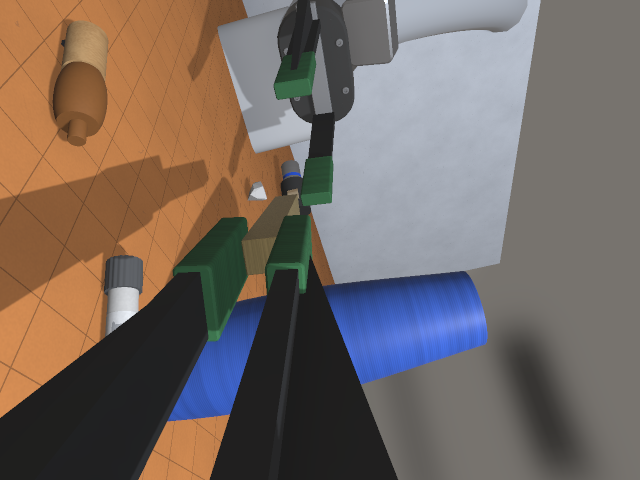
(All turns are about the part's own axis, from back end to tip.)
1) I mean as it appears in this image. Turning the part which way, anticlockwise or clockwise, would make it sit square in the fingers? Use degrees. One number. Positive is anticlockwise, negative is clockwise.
-5
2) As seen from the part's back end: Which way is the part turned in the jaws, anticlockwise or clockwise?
anticlockwise
